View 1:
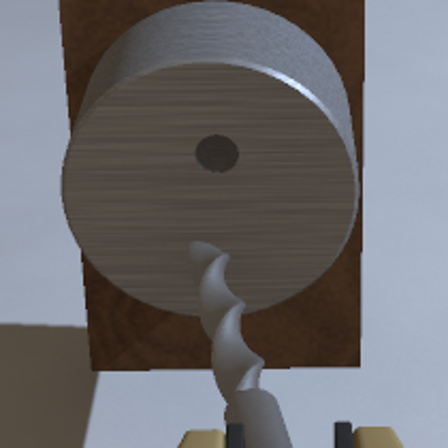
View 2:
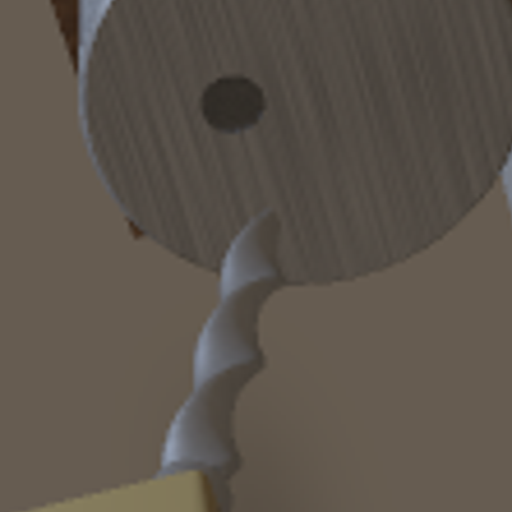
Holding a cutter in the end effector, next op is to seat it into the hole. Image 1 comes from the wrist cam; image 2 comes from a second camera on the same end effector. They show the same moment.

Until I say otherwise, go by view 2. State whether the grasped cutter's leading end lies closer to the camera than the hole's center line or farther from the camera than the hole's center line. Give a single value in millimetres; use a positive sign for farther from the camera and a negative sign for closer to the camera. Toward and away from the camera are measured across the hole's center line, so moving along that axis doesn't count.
0

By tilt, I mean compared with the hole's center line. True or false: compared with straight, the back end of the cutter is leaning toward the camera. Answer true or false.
true

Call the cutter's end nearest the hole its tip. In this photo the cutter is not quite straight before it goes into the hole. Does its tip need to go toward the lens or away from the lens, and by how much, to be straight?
Toward the lens, 8°

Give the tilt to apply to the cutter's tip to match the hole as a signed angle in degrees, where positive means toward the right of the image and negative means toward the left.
-11°

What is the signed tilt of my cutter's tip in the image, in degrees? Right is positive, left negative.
11°

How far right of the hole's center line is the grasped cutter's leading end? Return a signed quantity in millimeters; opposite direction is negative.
1

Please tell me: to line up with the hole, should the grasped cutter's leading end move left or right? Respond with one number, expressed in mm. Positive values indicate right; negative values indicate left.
-1
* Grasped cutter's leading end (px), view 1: [206, 252]
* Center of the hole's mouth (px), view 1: [216, 154]
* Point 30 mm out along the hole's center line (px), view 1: [206, 269]
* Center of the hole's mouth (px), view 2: [232, 104]
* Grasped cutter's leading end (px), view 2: [265, 237]
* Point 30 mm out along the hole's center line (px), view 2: [256, 273]
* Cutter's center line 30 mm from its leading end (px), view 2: [213, 419]
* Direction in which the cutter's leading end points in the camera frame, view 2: [0.20, -0.25, 0.95]
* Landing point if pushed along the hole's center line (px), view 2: [244, 104]
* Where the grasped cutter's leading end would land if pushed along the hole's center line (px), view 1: [214, 161]
